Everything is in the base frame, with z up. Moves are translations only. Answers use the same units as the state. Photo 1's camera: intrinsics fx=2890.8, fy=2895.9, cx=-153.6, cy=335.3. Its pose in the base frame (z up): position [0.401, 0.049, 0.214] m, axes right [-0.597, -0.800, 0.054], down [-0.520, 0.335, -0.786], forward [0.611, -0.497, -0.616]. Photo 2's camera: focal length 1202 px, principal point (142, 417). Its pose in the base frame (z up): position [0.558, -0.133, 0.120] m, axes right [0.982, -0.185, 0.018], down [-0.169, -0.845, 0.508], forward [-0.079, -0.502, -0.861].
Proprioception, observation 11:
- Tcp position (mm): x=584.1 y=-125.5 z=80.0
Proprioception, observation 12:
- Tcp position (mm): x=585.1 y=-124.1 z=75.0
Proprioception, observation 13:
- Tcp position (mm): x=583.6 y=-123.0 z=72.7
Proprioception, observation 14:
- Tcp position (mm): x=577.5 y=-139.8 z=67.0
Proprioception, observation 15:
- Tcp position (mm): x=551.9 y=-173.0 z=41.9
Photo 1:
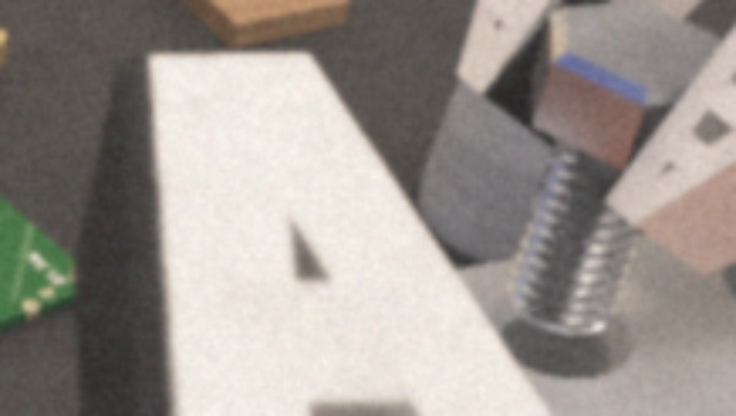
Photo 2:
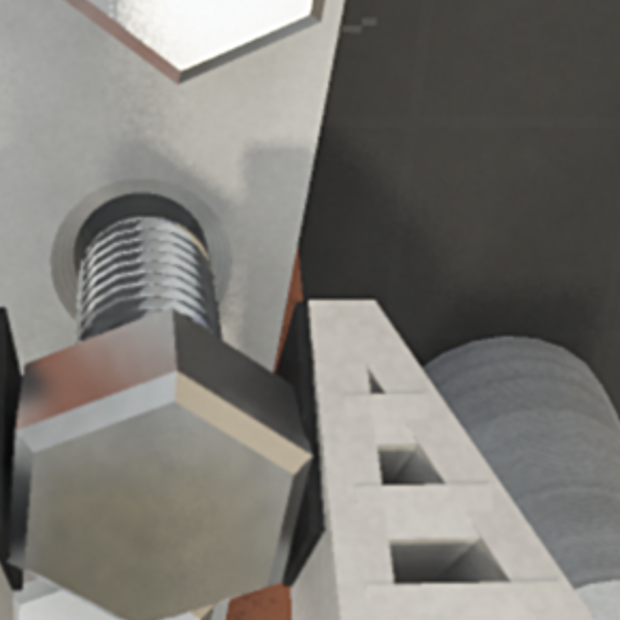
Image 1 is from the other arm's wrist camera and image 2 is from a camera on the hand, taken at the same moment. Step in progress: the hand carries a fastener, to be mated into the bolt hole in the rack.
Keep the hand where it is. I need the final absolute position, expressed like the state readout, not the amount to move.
x=551.9 y=-173.0 z=41.9

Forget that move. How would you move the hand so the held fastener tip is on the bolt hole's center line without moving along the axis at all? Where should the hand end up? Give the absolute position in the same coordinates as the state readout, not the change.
x=551.4 y=-173.6 z=41.9

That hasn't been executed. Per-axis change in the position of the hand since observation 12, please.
x=-33.2 y=-48.9 z=-33.1
